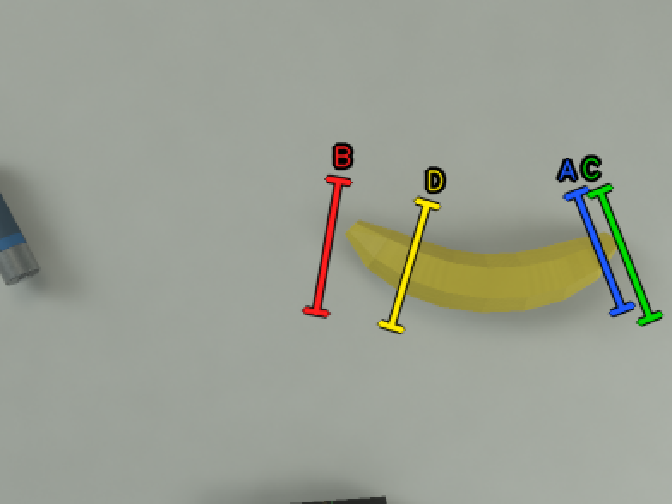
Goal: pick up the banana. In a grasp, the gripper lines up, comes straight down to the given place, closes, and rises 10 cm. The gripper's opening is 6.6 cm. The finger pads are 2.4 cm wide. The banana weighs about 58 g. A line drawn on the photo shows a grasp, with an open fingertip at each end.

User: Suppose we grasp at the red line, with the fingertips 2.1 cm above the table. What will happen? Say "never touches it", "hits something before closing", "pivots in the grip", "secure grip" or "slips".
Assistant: never touches it
